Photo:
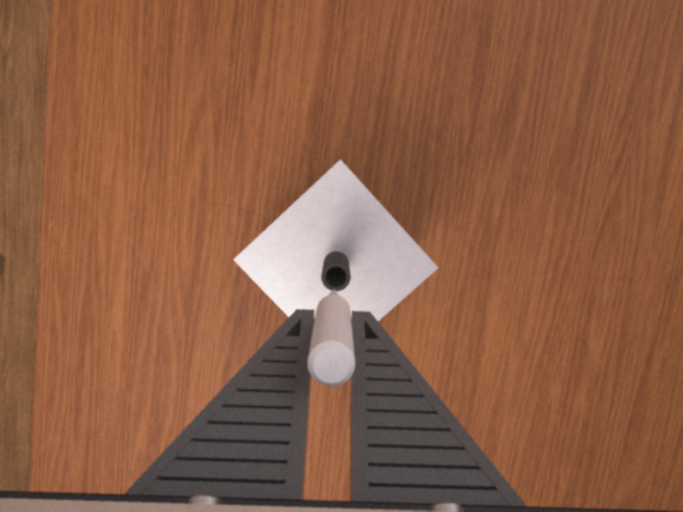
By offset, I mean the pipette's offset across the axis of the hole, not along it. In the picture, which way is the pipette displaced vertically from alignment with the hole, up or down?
Up
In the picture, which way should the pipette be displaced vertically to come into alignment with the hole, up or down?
Down
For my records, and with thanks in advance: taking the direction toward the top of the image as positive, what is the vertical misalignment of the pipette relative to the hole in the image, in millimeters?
+3 mm
